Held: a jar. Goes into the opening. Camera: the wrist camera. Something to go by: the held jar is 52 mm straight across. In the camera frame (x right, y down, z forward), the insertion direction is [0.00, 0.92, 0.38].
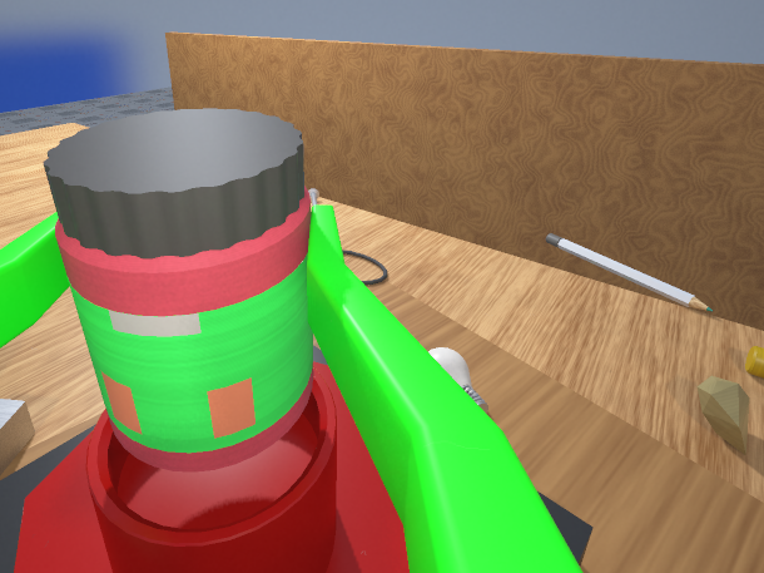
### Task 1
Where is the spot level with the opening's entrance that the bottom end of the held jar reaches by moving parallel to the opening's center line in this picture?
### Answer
[219, 410]
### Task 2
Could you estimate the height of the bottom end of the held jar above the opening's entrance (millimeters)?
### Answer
9.9 mm
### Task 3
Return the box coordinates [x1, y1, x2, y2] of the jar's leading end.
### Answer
[119, 322, 305, 468]
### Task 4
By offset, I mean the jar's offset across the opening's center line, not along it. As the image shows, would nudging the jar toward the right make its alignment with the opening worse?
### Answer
Yes
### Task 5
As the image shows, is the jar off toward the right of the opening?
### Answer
Yes
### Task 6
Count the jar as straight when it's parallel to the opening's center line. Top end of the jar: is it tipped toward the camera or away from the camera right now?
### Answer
toward
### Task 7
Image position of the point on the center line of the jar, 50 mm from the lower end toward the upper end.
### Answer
[192, 217]
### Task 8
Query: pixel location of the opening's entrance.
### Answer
[217, 418]
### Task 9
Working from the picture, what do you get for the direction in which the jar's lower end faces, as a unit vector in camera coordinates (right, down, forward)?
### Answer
[0.00, 0.90, 0.44]
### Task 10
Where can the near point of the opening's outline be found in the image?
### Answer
[228, 517]
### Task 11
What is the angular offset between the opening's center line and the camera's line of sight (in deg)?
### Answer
44°
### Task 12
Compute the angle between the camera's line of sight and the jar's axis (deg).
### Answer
44°
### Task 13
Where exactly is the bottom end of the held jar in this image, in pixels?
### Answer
[215, 382]
